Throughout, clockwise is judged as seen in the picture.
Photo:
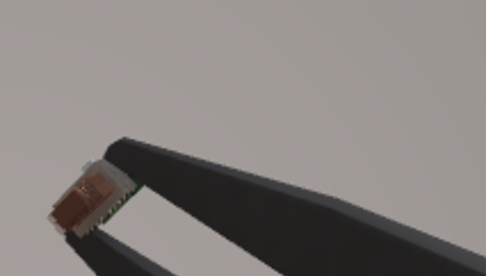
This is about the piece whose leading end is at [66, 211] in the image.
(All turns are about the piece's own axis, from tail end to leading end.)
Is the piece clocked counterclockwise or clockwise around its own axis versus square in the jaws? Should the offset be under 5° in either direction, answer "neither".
clockwise
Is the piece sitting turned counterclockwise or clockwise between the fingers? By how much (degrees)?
16° clockwise
